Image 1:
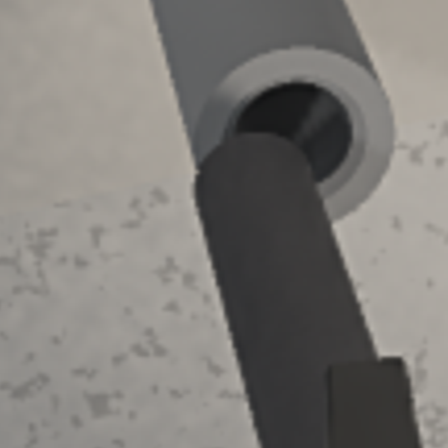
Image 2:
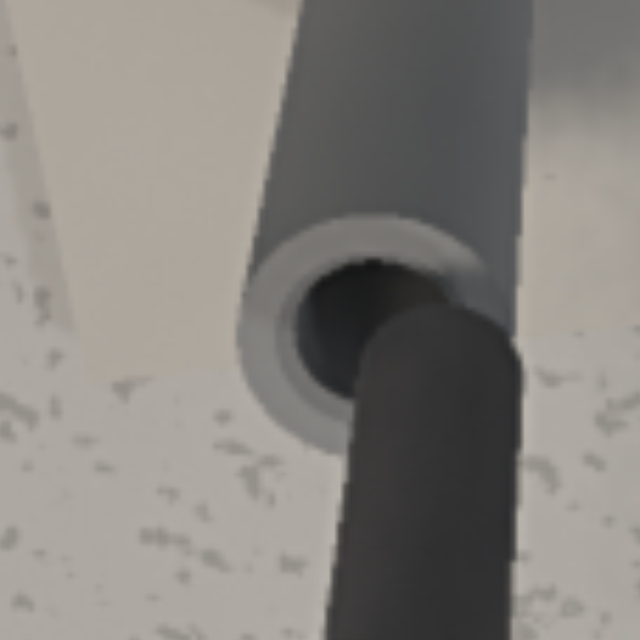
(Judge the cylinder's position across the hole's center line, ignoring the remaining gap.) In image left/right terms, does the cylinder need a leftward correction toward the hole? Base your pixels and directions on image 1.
No

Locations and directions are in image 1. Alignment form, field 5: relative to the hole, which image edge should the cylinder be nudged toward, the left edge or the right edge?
Right edge
